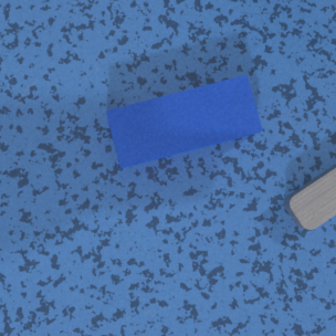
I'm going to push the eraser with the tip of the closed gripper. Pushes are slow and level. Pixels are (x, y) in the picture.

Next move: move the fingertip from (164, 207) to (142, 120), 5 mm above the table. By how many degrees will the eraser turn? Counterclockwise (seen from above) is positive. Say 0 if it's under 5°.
-46
